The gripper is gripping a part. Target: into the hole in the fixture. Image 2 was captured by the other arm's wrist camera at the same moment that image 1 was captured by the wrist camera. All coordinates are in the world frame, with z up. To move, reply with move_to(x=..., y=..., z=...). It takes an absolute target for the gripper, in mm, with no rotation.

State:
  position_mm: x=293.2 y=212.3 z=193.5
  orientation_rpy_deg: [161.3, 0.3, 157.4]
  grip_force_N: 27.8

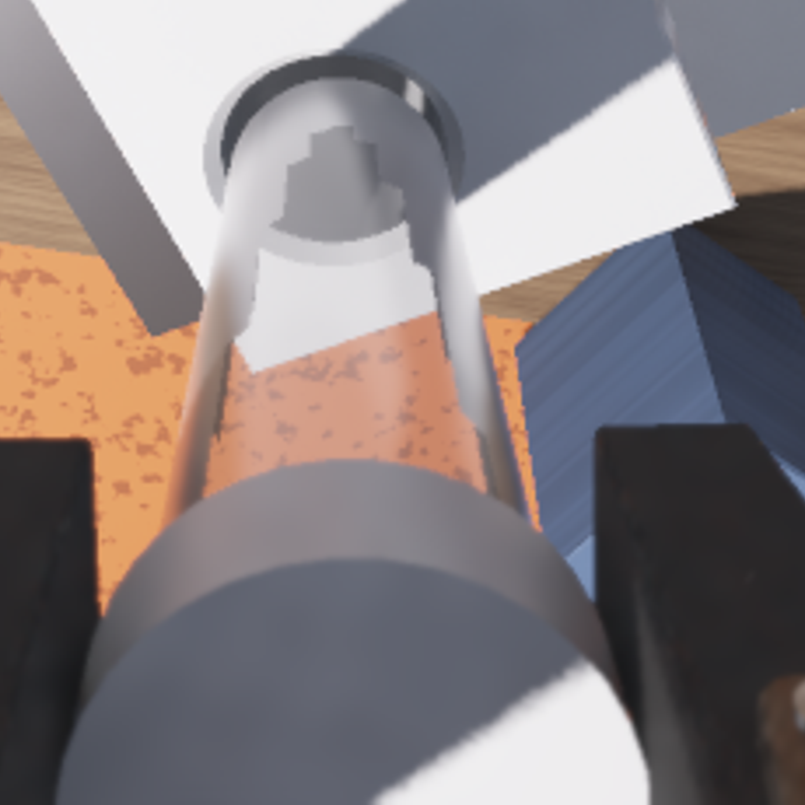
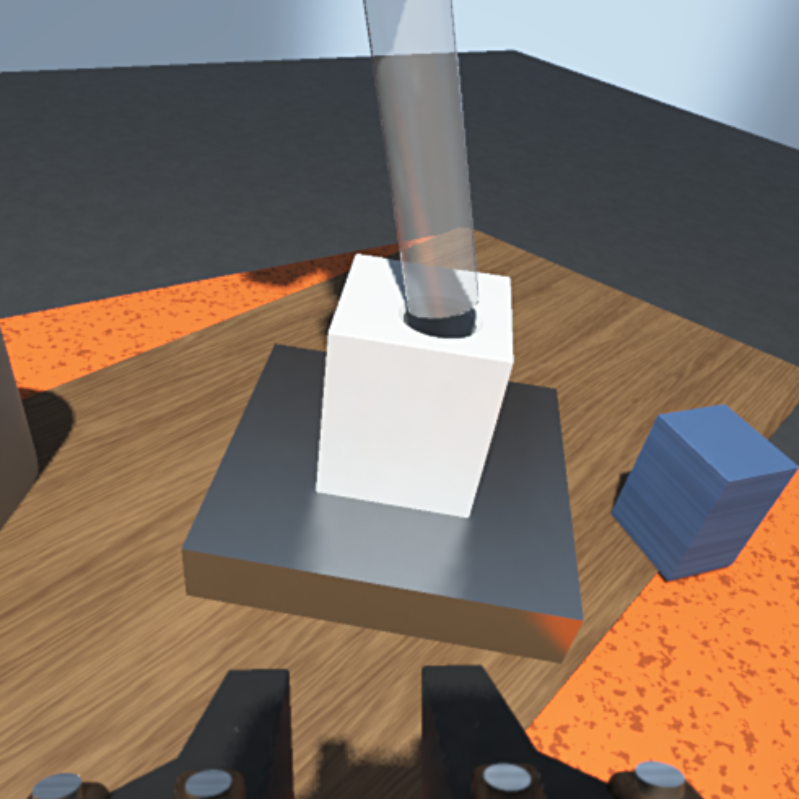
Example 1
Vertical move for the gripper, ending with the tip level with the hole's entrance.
move_to(x=293.2, y=212.3, z=189.8)
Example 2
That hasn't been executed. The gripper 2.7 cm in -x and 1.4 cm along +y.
move_to(x=266.2, y=226.3, z=193.5)
